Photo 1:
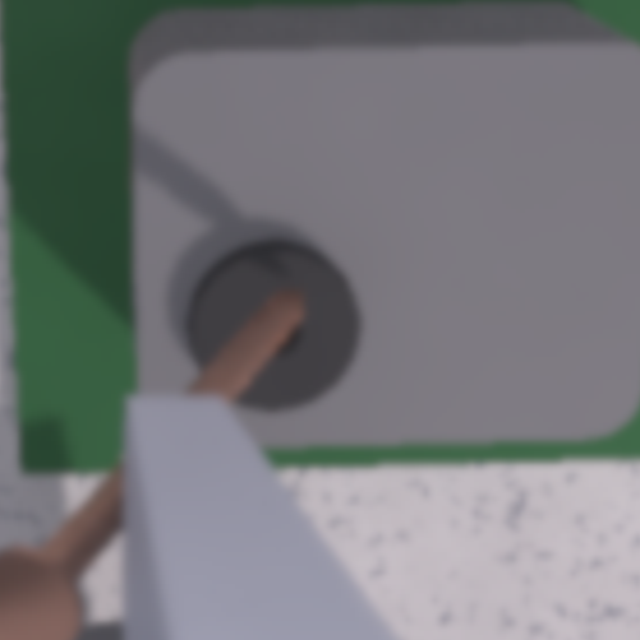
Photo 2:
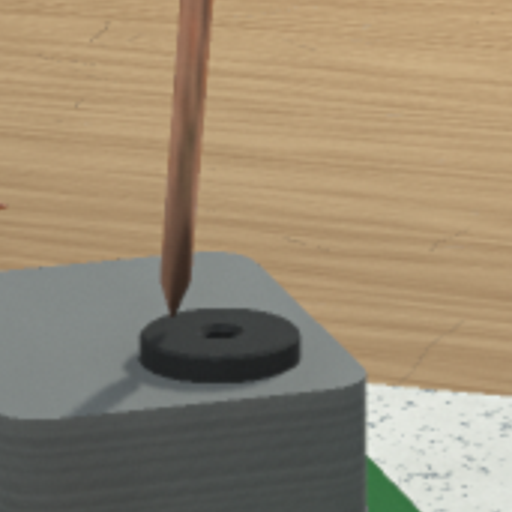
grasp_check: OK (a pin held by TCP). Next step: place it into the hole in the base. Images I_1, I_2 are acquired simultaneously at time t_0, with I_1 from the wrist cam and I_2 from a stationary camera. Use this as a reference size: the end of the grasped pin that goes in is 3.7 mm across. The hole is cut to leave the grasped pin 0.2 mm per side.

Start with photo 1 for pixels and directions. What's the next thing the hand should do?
Swing the pin's tail end 19° to the right and 7° further from the camera, pivoting on its tip. Move the pin 4 mm to the left and 4 mm further from the camera. Then guide it straight in.

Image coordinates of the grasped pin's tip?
(300, 291)

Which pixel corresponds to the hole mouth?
(275, 332)

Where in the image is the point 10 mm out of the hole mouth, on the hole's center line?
(284, 364)

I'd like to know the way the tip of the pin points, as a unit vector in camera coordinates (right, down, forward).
[0.34, -0.34, 0.88]

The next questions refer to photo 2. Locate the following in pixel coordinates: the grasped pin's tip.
(172, 316)

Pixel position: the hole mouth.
(219, 331)

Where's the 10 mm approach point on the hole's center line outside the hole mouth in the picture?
(218, 249)

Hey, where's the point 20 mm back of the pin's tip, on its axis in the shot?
(183, 178)

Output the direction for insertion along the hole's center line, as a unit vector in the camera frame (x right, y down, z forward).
[0.02, 0.97, 0.25]

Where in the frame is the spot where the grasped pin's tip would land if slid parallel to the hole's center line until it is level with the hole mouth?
(172, 329)

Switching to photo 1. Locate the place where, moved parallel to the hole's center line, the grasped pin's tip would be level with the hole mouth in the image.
(299, 287)
